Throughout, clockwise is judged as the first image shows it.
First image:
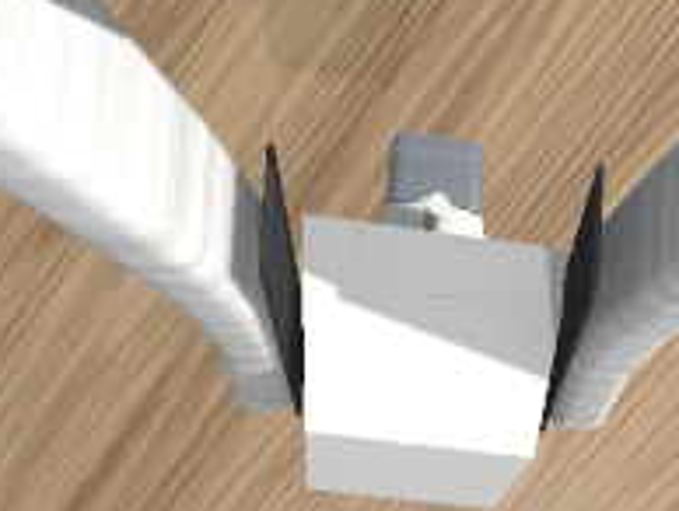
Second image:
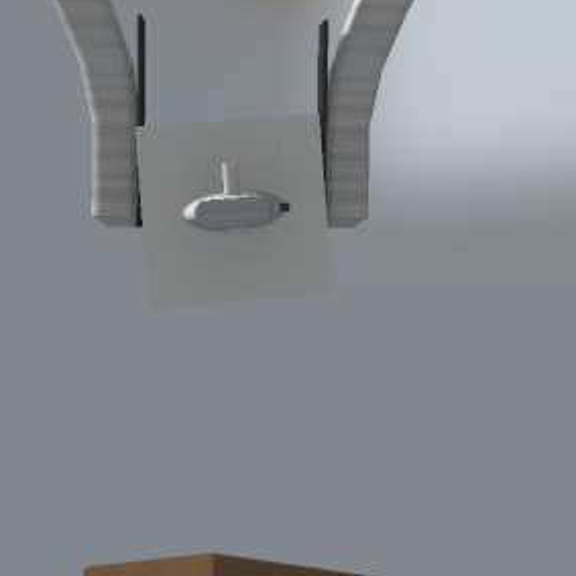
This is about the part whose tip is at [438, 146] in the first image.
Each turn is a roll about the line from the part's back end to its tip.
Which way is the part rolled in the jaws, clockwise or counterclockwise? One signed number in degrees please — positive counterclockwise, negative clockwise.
-5
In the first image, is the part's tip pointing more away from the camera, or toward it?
Away
